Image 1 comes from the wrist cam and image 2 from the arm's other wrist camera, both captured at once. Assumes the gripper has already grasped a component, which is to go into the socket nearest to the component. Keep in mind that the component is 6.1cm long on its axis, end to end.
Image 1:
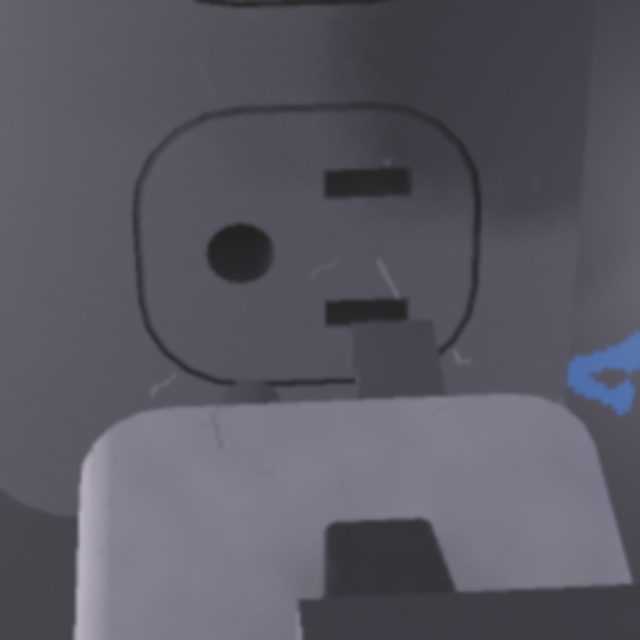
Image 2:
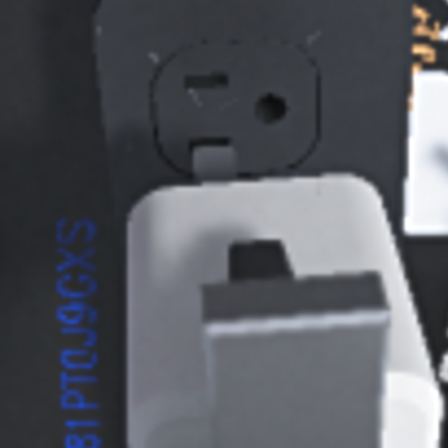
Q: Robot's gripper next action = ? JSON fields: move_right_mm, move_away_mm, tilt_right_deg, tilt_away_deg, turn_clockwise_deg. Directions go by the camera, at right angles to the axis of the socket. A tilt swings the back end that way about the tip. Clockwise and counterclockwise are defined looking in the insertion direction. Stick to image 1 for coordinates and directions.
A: {"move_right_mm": 0.1, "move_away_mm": -0.2, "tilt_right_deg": 0, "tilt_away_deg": 0, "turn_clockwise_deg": 0}
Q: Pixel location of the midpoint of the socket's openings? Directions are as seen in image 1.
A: [308, 251]
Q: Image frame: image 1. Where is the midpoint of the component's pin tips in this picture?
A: [325, 398]
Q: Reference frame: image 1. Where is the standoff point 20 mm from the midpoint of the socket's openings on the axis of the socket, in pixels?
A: [323, 376]
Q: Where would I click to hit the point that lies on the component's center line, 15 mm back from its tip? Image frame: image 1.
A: [338, 511]
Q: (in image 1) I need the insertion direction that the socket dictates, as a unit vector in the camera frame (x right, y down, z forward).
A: [-0.07, -0.63, 0.77]
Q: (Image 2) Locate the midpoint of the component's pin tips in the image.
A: [247, 181]
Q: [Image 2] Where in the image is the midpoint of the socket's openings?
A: [236, 111]
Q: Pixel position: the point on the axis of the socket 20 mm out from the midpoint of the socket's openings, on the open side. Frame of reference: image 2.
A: [245, 172]
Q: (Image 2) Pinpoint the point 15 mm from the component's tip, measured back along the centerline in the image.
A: [255, 236]
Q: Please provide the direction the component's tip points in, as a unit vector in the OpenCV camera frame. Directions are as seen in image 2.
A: [-0.08, -0.63, 0.78]
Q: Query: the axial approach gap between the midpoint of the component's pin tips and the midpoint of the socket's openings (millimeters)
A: 23 mm
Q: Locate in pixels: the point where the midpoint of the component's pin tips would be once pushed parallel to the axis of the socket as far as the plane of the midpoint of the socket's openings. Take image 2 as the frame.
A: [237, 110]
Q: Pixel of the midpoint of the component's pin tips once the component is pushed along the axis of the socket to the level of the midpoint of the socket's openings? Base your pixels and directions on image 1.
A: [307, 253]
